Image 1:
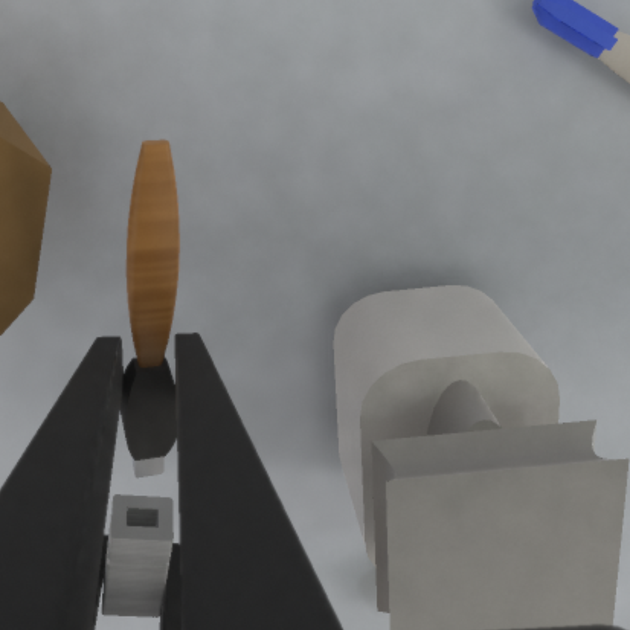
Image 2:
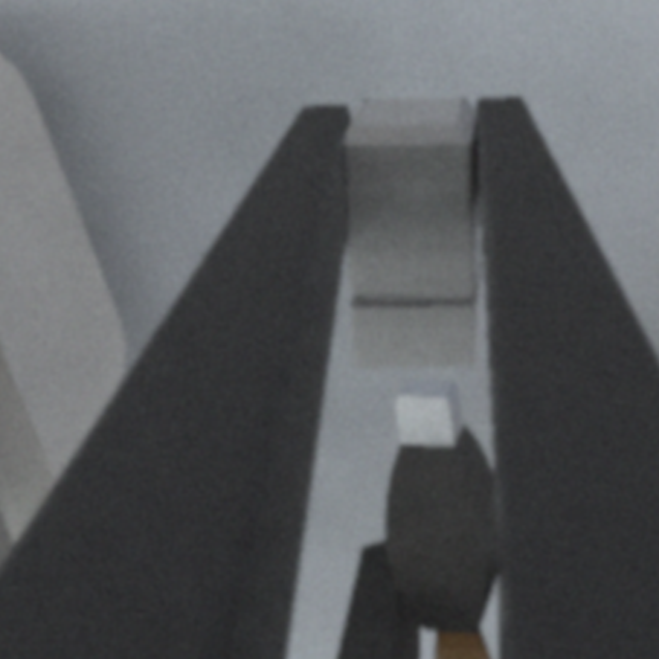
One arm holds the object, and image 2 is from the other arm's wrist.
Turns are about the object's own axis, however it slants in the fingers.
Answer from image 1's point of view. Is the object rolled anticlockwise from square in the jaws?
Yes

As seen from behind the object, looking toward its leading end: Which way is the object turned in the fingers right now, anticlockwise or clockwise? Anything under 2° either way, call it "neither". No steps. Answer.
Anticlockwise
